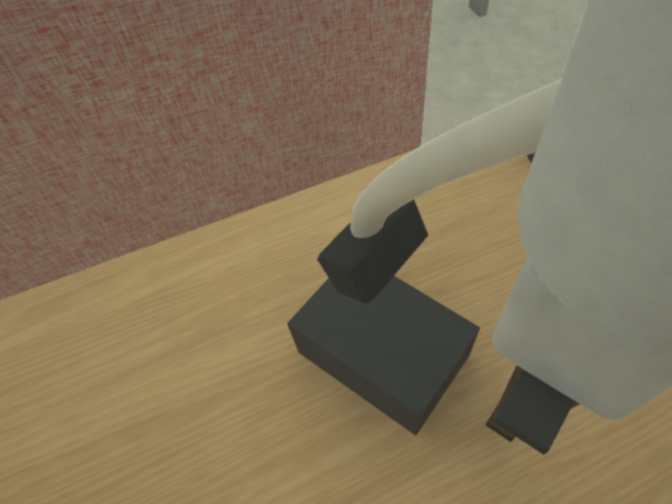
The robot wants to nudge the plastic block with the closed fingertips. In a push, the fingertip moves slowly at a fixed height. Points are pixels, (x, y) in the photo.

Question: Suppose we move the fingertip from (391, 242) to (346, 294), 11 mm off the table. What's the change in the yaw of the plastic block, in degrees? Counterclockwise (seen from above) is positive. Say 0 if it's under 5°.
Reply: 18
